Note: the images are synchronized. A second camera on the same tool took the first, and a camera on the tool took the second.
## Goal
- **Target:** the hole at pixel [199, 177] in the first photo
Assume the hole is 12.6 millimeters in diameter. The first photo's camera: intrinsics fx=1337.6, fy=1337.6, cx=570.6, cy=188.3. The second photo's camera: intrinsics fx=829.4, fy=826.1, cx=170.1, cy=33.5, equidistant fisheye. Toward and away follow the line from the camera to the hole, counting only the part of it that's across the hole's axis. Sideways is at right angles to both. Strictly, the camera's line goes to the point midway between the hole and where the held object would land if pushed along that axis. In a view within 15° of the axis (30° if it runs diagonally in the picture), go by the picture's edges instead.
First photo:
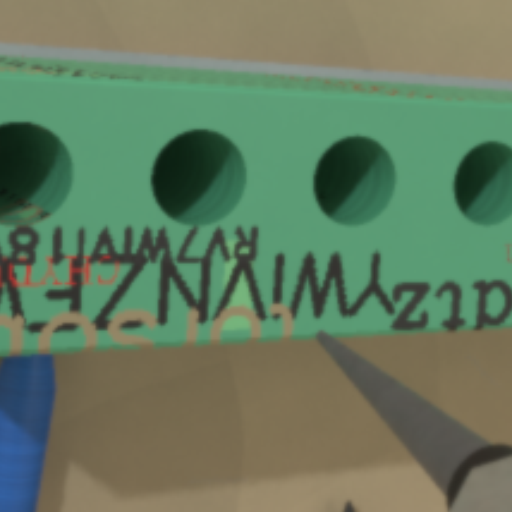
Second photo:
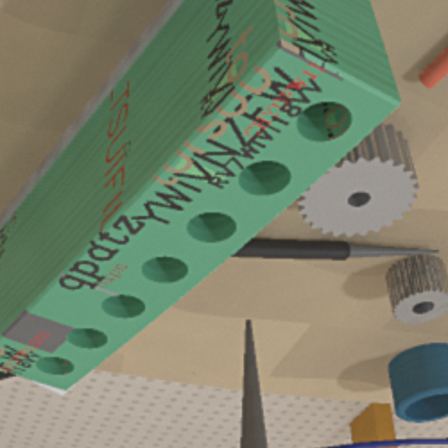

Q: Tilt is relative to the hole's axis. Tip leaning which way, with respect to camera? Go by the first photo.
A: Away from the camera.

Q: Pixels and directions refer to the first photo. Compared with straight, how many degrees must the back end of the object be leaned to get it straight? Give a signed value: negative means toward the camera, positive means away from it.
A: +2.6°

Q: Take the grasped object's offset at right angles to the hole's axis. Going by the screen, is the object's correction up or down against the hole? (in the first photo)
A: The correction is up on the screen.

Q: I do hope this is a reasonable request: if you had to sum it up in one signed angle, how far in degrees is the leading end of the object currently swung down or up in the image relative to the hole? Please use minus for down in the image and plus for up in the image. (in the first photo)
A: +6.6°

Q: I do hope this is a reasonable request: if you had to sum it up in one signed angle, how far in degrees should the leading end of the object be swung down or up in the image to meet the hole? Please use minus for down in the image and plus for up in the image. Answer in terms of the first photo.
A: -6.6°

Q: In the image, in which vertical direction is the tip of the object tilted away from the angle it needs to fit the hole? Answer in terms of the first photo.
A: Up
